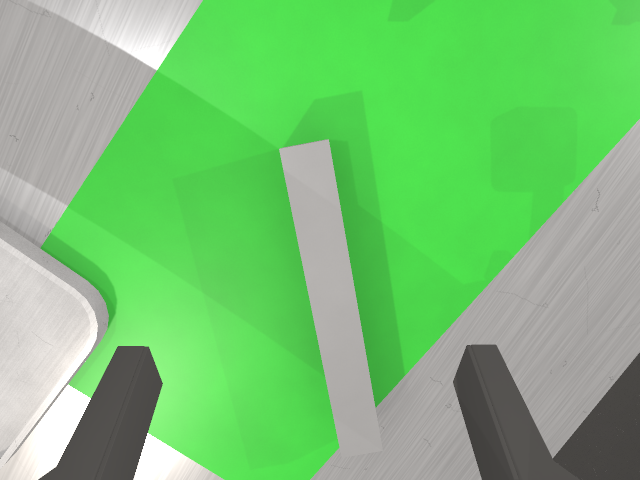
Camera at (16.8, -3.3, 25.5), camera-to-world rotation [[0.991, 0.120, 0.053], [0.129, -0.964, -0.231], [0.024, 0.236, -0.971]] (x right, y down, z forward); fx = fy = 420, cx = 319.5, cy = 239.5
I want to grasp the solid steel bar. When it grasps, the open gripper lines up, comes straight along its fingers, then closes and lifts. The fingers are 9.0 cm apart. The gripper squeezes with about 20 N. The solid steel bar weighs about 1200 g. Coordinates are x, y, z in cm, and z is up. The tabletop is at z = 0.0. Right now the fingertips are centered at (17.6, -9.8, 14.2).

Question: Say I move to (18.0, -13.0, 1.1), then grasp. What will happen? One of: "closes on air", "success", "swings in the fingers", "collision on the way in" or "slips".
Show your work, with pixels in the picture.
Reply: Open fingertips: (237, 299) and (382, 299)
Their height above the table: 1.1 cm
Way in: clear.
The fingers overlap it by 2.4 cm from their tips.
Width at the pads: 2.9 cm
Once gripped, the pads press on it about 5° from head-on.
Weight: about 1200 g
Center of mass: (334, 304)
The pads can hold that.
Answer: success

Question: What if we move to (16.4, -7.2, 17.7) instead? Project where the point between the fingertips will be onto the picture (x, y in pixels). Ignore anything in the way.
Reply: (266, 333)

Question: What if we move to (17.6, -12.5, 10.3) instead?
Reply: (301, 373)
